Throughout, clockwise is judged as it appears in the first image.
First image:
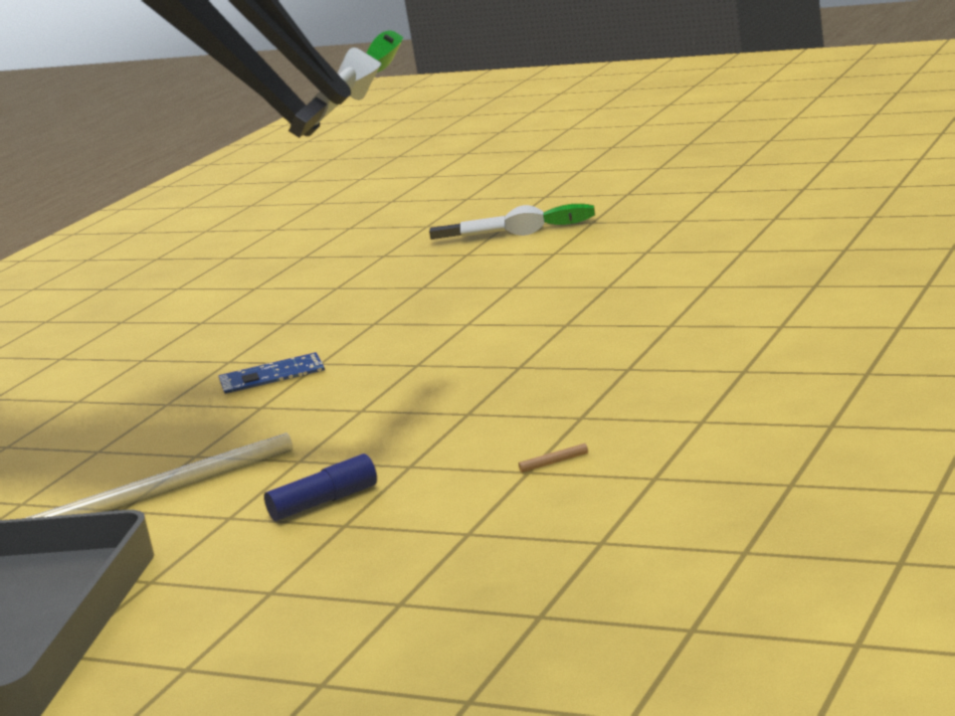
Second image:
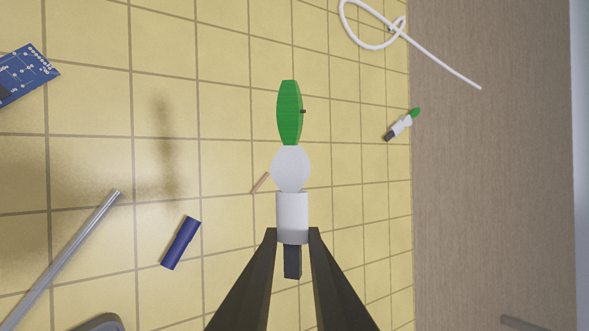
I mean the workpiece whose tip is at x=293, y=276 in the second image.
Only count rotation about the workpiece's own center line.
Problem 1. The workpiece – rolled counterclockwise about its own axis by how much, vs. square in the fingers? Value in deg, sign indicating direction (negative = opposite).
16
